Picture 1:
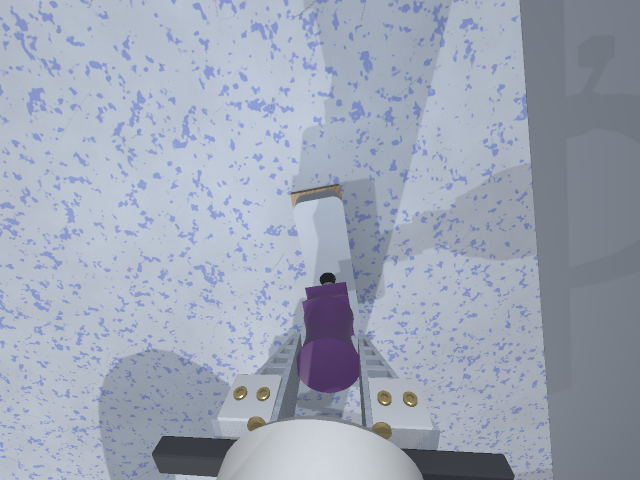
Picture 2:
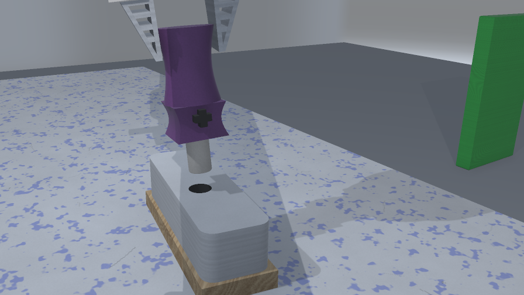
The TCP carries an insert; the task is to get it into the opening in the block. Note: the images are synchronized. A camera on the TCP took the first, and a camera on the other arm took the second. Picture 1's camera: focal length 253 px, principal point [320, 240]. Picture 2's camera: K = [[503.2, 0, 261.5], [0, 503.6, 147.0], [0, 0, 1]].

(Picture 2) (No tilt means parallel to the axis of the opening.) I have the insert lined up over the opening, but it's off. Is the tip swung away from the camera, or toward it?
Toward the camera.
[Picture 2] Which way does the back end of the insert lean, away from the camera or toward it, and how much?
Away from the camera, 4 degrees.
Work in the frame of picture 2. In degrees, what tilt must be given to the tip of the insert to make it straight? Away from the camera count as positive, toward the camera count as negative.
+4°
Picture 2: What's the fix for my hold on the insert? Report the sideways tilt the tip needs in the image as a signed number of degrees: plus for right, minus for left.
-5°
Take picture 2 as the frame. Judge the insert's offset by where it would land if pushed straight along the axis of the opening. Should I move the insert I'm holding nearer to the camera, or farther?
I should move it farther.
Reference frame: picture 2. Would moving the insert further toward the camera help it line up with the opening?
No
